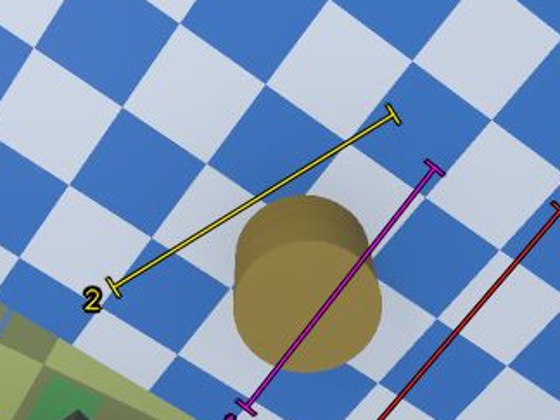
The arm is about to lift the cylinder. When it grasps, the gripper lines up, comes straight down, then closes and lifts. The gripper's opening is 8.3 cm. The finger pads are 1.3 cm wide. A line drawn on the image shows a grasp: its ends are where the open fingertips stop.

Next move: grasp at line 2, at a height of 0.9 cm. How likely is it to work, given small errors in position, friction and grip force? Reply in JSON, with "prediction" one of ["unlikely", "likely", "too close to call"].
{"prediction": "unlikely"}
